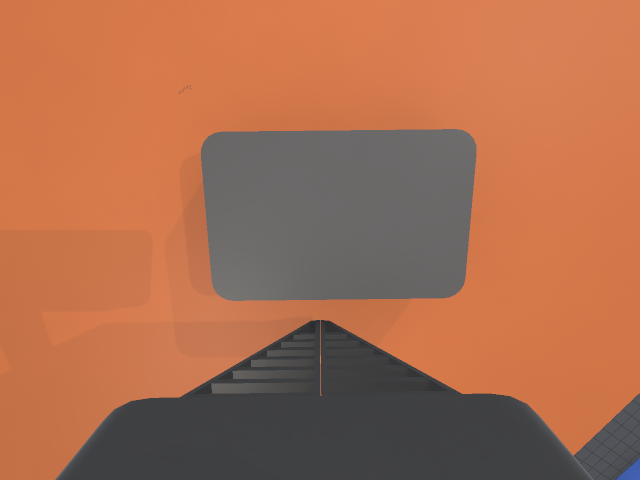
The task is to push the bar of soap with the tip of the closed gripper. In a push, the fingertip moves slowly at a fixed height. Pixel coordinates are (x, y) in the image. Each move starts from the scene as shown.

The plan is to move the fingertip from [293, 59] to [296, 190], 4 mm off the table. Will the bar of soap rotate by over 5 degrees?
Yes

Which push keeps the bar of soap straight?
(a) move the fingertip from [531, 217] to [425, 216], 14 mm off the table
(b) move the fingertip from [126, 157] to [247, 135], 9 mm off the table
(a)

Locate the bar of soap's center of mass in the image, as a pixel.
[336, 213]

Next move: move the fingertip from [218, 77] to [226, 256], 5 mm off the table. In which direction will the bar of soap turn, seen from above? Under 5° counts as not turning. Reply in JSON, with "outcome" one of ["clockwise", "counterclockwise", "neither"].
{"outcome": "counterclockwise"}

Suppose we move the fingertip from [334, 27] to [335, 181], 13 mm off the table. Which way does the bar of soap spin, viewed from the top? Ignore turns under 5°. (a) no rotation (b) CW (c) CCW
a

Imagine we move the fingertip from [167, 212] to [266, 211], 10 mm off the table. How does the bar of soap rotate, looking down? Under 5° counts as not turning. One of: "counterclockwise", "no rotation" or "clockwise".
no rotation

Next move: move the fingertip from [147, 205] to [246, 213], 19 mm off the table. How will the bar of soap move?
It slides along with almost no turn.

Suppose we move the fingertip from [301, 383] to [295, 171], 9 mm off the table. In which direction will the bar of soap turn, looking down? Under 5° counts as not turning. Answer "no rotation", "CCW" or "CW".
CW

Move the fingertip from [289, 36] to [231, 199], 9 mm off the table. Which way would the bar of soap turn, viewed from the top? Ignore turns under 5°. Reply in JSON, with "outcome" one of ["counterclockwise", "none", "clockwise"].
{"outcome": "counterclockwise"}

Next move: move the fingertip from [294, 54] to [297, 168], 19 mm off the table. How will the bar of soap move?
It slides, and turns counterclockwise by about 10° (seen from above).
